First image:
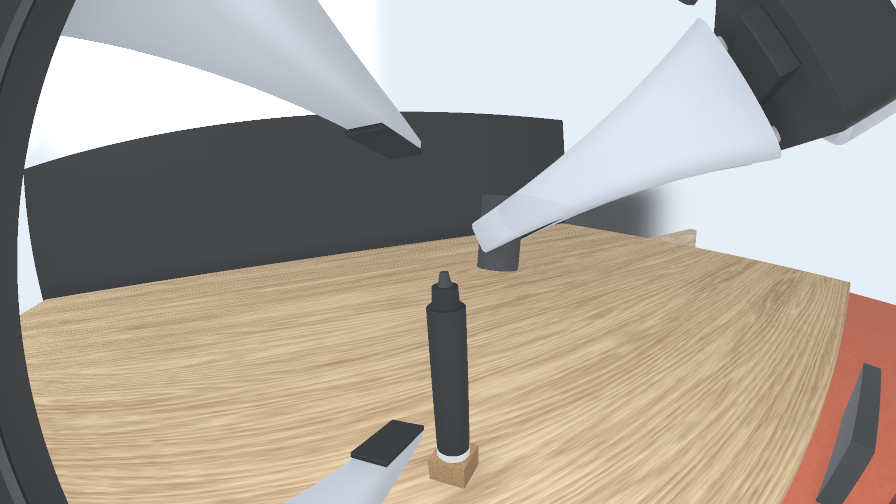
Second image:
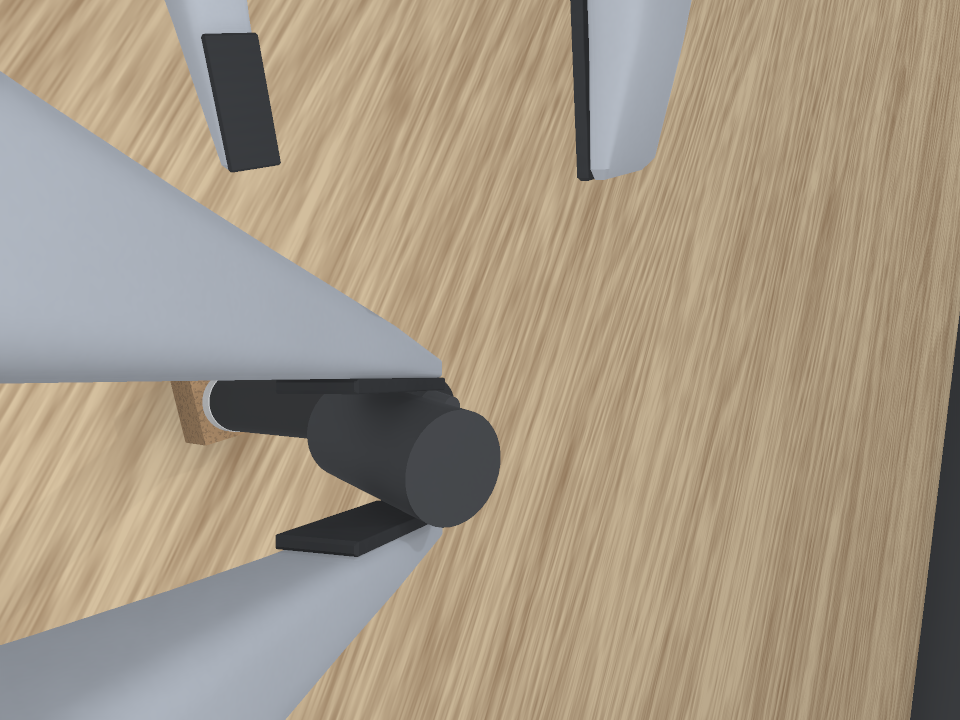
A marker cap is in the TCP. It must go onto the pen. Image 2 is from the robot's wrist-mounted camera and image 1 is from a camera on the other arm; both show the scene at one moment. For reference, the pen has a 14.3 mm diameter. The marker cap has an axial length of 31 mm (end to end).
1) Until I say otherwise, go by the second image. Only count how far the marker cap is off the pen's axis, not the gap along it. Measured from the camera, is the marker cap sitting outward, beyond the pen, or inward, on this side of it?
Inward
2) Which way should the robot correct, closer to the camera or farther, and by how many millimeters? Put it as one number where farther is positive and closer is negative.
+27.6 mm
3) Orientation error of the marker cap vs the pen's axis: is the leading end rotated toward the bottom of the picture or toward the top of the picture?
Up
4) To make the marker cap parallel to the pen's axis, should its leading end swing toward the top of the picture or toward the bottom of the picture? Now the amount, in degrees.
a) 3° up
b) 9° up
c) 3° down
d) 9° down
d
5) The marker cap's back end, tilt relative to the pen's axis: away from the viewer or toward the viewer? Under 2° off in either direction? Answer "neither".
neither
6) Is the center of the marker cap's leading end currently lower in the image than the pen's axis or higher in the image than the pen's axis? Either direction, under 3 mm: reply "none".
Lower
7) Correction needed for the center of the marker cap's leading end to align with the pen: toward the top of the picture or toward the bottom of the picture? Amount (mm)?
5.2 mm up
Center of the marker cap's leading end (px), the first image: (497,268)
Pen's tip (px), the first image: (444,272)
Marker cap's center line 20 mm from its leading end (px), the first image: (501,222)
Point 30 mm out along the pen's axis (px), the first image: (440,209)
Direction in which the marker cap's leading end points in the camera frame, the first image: [-0.07, 0.99, 0.11]
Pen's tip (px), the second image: (452,406)
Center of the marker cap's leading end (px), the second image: (351,428)
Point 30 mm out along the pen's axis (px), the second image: (556,409)
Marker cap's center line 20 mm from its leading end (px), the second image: (413,452)
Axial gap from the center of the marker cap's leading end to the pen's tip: 4.7 mm
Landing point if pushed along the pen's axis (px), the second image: (338,427)
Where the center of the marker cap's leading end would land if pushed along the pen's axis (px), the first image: (497,278)
